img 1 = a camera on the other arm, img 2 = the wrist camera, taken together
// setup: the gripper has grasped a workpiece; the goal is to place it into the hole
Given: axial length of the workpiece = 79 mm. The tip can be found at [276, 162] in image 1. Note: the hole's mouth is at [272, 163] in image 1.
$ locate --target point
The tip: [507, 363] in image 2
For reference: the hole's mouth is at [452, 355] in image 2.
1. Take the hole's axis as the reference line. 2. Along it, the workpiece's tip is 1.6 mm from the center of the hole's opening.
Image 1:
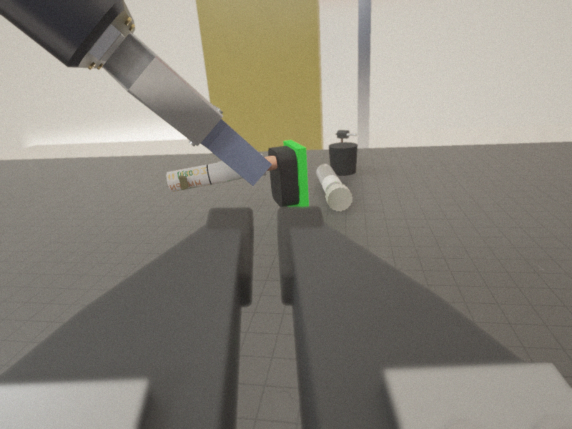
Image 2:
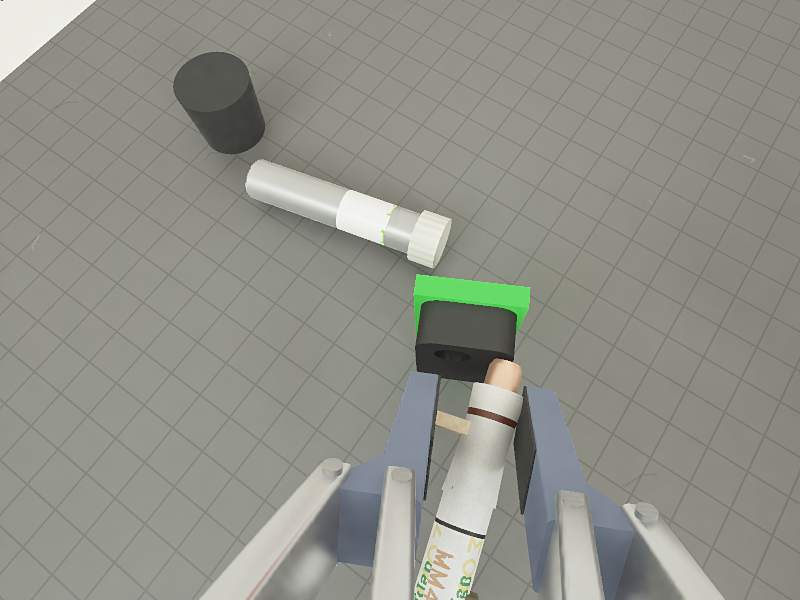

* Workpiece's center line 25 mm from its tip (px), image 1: [242, 168]
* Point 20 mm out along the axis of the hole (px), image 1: [247, 166]
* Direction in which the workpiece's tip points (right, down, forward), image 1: [0.98, -0.19, 0.05]
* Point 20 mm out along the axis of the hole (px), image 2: [444, 418]
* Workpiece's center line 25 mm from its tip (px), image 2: [484, 442]
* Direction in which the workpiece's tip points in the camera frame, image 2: [0.32, -0.92, 0.25]
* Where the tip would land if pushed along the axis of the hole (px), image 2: [507, 358]
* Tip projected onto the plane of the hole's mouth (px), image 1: [278, 161]
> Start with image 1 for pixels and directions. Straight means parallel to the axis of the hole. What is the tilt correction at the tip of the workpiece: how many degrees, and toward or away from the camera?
12° away from the camera
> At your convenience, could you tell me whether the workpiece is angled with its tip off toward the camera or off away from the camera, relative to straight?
Toward
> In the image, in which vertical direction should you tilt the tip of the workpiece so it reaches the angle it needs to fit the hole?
Down
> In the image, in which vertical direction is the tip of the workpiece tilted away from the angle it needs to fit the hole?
Up
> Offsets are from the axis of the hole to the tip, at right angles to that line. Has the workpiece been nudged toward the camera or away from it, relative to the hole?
Toward it
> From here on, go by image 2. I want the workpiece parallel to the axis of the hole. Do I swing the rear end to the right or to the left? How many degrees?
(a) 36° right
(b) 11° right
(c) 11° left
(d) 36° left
b
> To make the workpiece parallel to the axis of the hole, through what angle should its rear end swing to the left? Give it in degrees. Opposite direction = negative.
-11
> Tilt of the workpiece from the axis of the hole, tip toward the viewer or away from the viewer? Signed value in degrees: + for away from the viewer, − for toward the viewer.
-4
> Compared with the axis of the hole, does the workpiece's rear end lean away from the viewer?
Yes
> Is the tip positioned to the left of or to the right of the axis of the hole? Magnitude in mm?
17.4 mm right
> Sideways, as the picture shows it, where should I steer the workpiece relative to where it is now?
Further left
